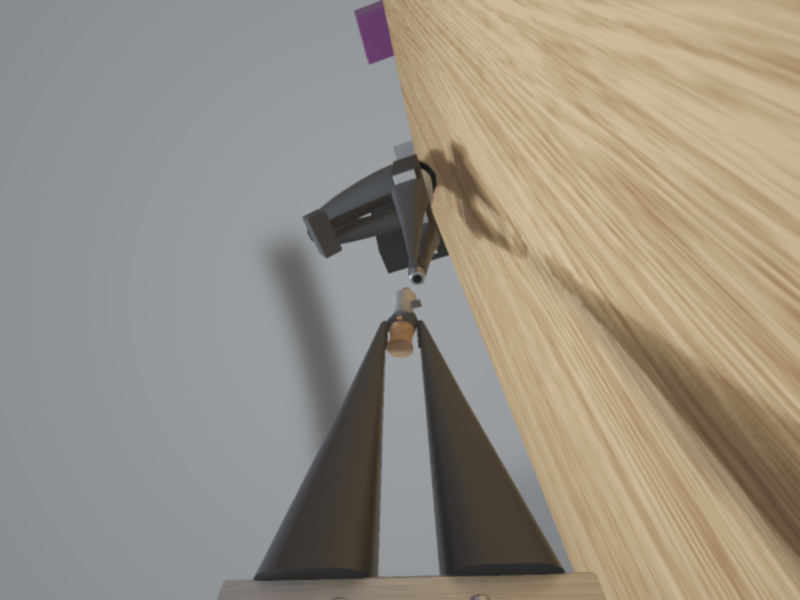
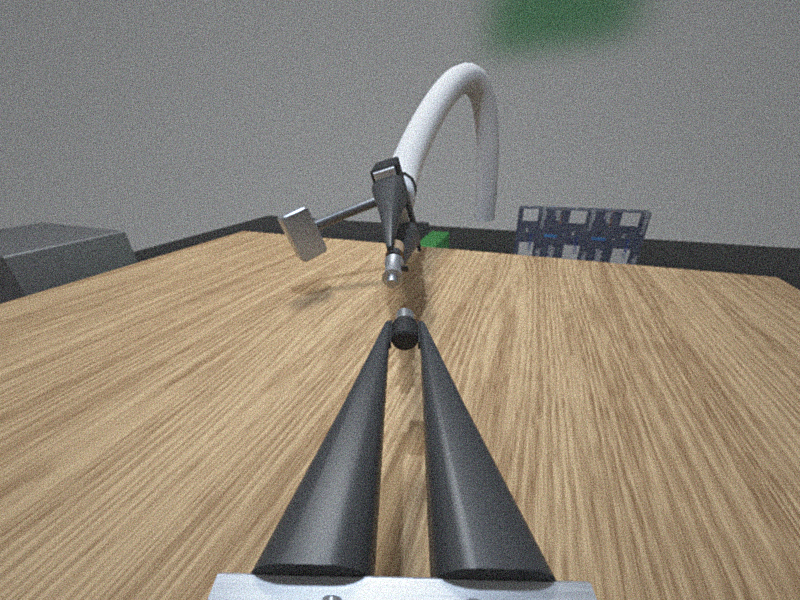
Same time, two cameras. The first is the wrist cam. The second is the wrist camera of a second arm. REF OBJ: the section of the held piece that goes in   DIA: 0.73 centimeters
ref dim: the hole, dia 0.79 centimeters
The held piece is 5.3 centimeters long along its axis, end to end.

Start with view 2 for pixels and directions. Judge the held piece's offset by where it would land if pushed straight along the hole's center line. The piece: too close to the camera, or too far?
Too close

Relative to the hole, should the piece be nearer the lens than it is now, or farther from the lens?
Farther

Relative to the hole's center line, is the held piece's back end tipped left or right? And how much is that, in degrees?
right, 1°

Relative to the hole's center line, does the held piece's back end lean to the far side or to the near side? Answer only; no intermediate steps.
near side

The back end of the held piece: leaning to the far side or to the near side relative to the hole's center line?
near side
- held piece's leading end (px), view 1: (405, 291)
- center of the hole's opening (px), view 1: (417, 279)
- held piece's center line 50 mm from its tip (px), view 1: (400, 344)
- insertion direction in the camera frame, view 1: [0.04, -0.58, 0.82]
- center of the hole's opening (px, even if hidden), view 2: (405, 315)
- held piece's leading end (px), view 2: (391, 284)
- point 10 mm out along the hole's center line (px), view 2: (405, 305)
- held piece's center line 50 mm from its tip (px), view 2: (395, 249)
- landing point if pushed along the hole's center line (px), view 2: (389, 308)
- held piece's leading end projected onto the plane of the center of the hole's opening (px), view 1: (406, 270)
